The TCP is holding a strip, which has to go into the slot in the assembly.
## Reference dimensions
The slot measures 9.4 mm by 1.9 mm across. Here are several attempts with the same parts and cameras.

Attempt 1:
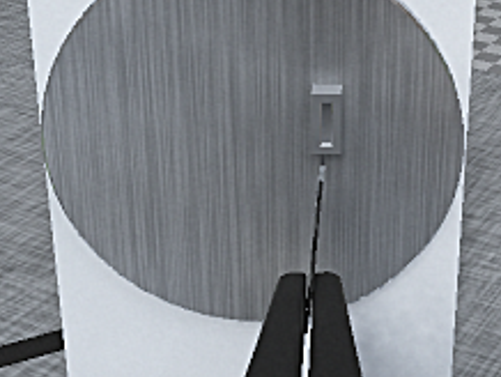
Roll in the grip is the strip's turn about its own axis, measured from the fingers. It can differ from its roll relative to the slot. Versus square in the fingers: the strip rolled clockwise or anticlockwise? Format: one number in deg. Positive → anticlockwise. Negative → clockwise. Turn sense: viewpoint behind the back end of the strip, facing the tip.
-8
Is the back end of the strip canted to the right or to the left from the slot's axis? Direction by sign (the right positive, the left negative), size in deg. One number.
-1
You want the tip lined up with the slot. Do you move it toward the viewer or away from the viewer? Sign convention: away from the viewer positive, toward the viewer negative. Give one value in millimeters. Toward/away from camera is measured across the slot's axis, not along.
-1.7
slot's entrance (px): (326, 124)
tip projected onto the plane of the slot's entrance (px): (323, 131)

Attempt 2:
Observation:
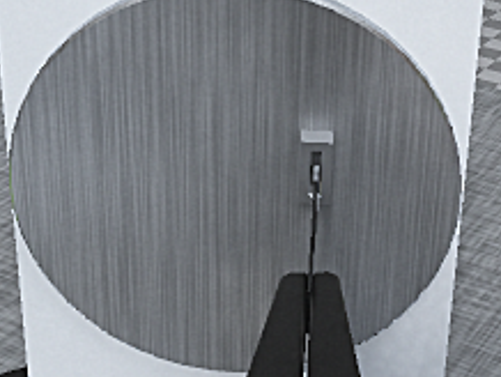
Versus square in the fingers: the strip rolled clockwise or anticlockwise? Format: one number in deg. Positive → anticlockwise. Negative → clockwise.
-3
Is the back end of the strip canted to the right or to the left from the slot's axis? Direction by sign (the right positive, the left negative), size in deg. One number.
0
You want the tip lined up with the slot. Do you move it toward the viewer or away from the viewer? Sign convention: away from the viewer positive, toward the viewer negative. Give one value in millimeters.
0.0
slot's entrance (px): (315, 173)
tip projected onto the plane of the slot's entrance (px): (316, 173)

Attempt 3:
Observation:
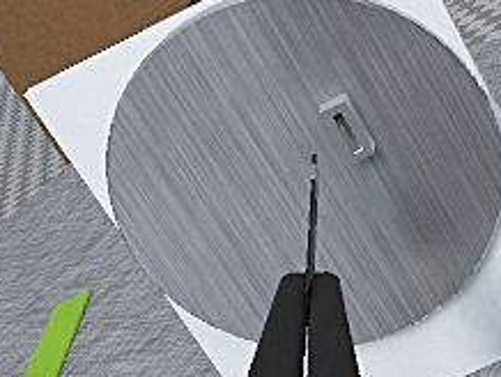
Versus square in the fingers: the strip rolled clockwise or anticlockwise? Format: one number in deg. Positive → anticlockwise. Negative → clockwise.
+2
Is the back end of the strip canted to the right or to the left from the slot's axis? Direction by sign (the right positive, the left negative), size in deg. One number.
+3
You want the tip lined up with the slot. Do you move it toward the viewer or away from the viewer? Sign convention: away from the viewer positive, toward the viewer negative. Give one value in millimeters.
+2.6
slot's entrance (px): (347, 133)
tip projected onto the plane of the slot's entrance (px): (324, 118)

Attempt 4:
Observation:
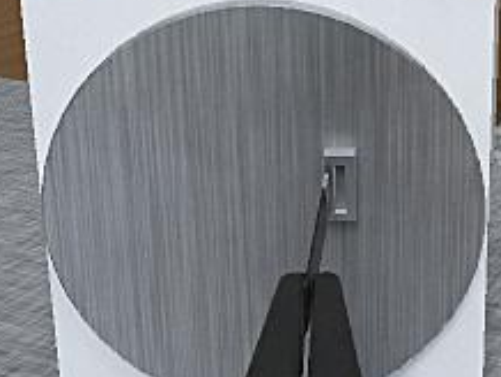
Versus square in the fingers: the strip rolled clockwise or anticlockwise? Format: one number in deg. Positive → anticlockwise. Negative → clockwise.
+1
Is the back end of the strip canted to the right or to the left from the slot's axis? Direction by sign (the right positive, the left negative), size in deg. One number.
-2
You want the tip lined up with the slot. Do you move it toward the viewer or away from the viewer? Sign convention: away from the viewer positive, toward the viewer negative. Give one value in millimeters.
+1.7
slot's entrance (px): (340, 188)
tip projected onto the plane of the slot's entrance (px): (329, 179)

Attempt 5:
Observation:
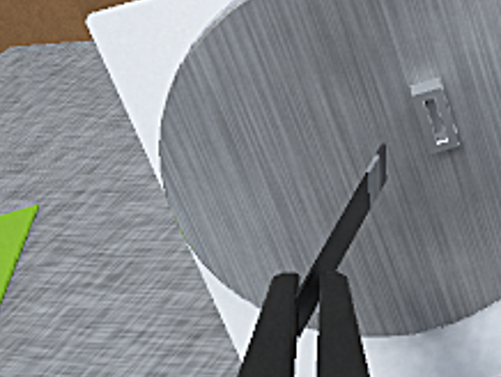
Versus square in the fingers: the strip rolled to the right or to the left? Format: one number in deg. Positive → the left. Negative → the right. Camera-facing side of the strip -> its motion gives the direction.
+1
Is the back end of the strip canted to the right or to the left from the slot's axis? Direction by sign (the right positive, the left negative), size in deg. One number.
-19
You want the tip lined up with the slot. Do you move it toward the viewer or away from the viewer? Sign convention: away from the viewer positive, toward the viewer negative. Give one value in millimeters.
-1.6
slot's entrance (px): (435, 121)
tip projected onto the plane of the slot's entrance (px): (383, 133)

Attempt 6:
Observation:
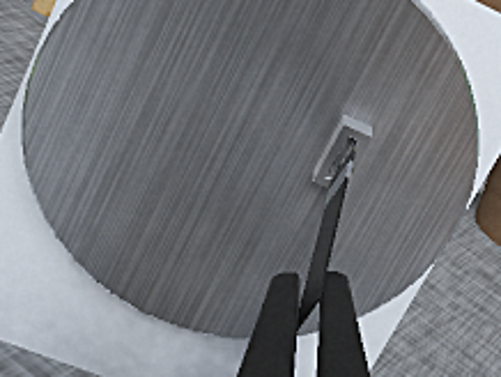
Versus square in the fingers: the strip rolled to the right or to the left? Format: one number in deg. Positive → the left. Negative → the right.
-30
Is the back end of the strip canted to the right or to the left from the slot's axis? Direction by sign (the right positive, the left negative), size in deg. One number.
-8
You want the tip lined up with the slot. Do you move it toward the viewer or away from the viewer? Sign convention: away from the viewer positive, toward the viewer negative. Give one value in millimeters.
-0.1
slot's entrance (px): (342, 159)
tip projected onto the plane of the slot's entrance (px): (343, 160)

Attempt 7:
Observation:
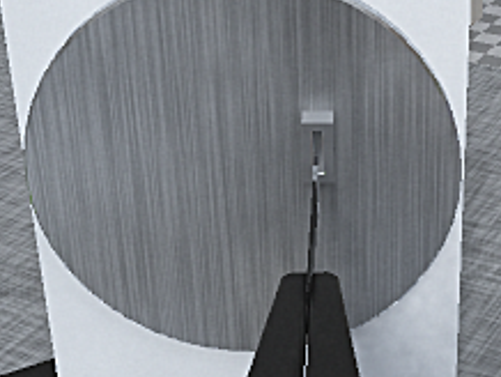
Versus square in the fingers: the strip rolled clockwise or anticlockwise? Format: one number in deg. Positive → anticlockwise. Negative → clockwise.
0
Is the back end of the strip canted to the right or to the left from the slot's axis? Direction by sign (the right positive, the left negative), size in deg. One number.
0
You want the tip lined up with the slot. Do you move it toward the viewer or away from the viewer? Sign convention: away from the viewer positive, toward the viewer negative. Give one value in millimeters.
0.0
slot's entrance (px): (317, 153)
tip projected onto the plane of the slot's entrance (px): (317, 153)
